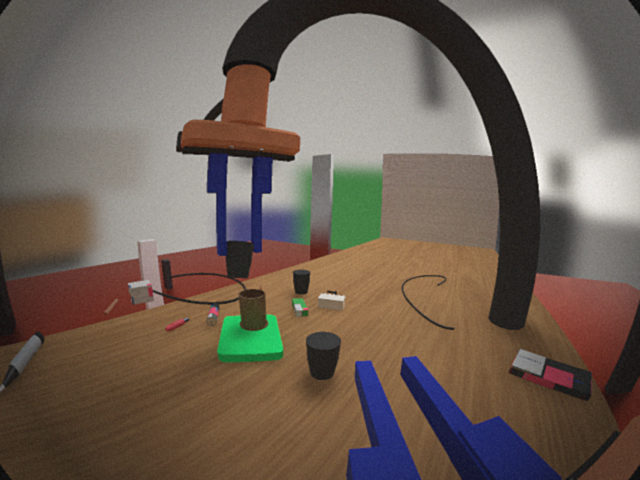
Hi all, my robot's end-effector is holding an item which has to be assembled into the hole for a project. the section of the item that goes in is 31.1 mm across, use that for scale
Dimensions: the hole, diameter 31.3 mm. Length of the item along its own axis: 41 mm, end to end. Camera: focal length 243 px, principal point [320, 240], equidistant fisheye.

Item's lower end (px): [237, 277]
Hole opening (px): [251, 293]
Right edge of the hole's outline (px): [264, 292]
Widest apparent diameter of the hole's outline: 25 px
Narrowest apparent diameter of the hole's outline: 9 px
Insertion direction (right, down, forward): [-0.03, 0.99, 0.14]
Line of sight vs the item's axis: 89°
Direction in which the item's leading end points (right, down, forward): [-0.03, 0.99, -0.15]
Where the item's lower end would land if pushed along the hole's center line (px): [239, 298]
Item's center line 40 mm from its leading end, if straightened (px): [236, 243]

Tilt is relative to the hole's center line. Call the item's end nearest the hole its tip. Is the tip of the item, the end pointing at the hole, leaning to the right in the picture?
No

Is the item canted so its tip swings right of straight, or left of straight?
Left

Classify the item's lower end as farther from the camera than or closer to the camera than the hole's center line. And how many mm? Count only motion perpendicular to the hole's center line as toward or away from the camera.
Unclear from this view: probably between 23.0 mm closer and 8.0 mm closer. A closer look or another angle would help.

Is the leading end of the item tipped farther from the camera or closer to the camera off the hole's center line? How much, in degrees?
Closer, 16°

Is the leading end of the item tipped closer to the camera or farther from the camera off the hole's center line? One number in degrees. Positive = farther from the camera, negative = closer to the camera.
-16
